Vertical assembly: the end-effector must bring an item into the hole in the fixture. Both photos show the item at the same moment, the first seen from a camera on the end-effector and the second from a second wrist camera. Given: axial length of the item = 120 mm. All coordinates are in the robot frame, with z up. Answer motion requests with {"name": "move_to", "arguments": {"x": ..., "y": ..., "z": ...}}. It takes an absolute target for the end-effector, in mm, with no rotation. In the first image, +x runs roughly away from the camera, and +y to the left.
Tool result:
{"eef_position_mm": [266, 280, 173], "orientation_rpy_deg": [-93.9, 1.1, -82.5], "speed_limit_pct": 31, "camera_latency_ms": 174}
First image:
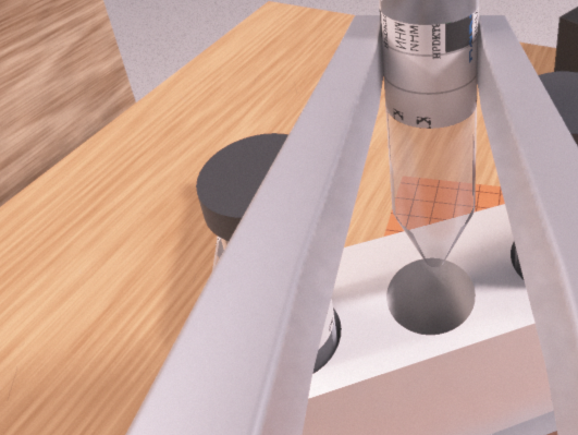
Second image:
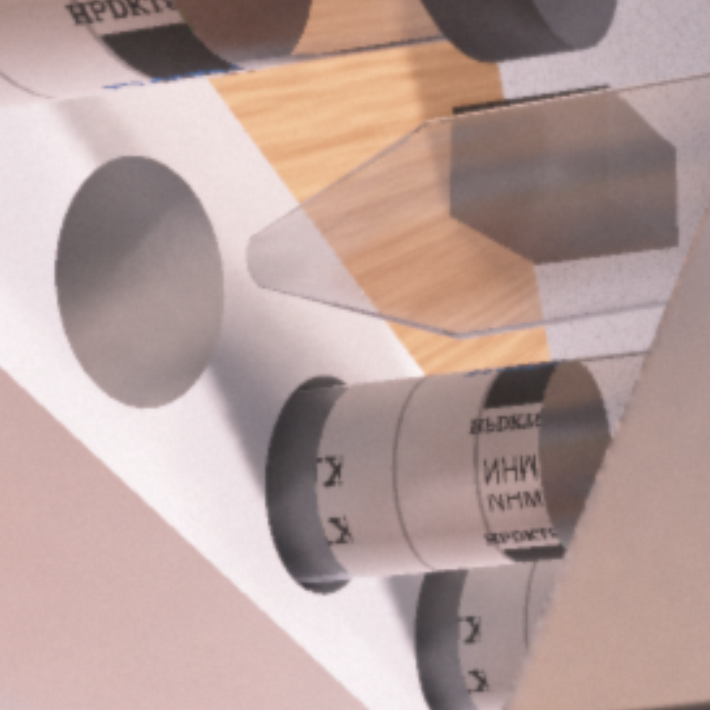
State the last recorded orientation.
[-93.9, 1.1, -82.5]

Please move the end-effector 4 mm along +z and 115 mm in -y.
{"name": "move_to", "arguments": {"x": 266, "y": 165, "z": 177}}
